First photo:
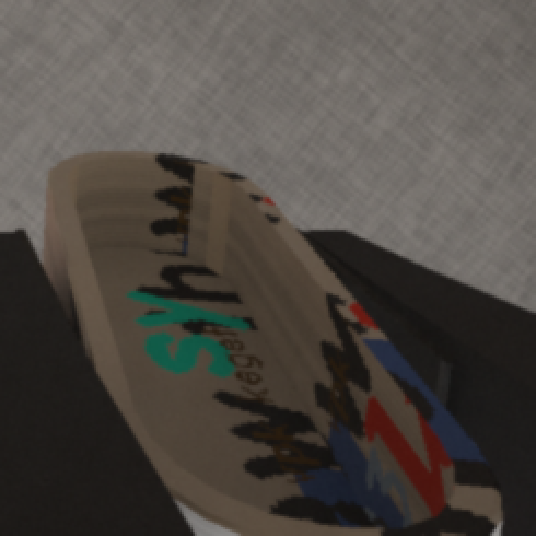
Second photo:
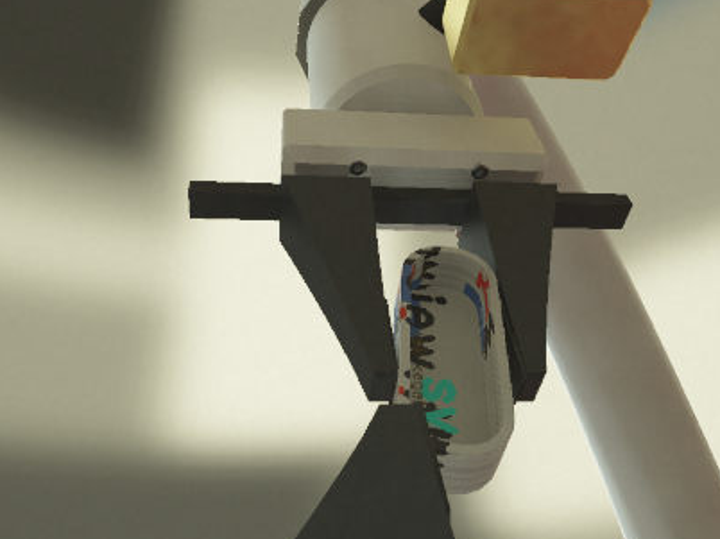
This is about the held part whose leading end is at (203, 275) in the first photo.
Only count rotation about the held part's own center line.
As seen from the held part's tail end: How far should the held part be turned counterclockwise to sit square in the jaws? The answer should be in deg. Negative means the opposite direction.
-9

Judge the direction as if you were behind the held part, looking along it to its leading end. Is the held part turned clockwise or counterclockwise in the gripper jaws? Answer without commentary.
counterclockwise
